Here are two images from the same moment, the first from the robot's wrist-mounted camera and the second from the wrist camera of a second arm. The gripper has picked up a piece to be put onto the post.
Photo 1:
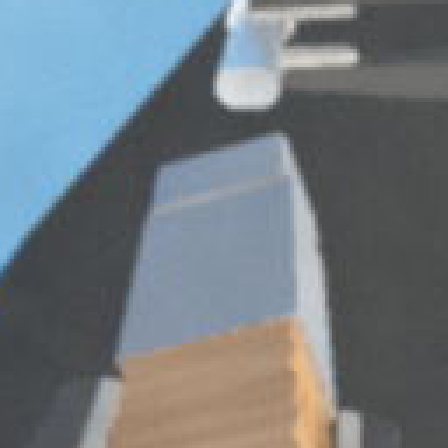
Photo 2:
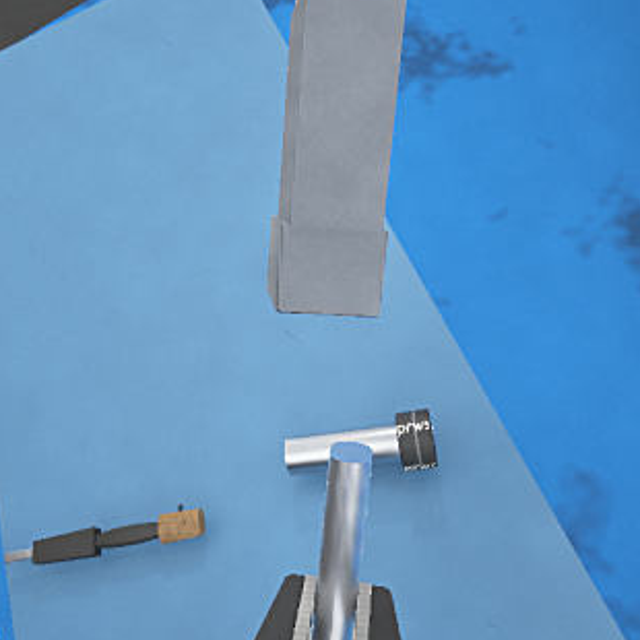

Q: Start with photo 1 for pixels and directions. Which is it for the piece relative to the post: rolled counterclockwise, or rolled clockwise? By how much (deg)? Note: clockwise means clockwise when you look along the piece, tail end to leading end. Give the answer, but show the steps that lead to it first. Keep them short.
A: Across its leading end, its midline runs from (174,214) to (300,179)
Matched to the post, that would run from (171,198) to (303,196)
So it's rolled about 16° counterclockwise
So: counterclockwise, 16 degrees
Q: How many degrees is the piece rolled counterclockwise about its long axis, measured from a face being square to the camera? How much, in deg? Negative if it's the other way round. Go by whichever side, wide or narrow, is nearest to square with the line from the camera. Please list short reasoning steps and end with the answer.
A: Across its leading end, its midline runs from (174,214) to (300,179)
Square to the camera, that would run from (171,192) to (303,202)
So it's rolled about 21° counterclockwise
So: 21
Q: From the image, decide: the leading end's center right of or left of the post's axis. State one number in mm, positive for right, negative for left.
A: 1.7
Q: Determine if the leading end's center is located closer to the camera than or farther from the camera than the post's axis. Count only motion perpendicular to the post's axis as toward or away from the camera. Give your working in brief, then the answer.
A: Photo 1: leading end at (237,197), post at (247,87)
Photo 2: leading end at (319,302), post at (351,451)
Let g be the gap along the axis, d the offset away from photo 1's camera, and s the offset to the right in photo 1
s ≈ 1.7 mm
In photo 1 it looks 16.9 mm out along the axis: 0.37 g + 0.93 d - 0.01 s = 16.9
In photo 2 it looks 24.4 mm out along the axis: 0.94 g + 0.09 d - 0.33 s = 24.4
Solving: g = 25.8 mm, d = 7.9 mm
So: farther
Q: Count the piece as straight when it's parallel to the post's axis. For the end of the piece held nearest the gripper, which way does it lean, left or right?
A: right
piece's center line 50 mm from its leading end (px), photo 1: (225,404)
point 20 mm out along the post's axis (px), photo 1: (238,133)
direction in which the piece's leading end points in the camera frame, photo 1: [0.07, -0.25, 0.97]
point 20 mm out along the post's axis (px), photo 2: (362,341)
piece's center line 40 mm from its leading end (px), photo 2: (339,55)
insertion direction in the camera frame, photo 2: [-0.09, 0.98, 0.17]
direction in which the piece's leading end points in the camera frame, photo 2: [-0.08, 0.97, 0.23]
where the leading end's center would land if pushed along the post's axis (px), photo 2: (306,445)
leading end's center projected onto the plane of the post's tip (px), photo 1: (249,130)
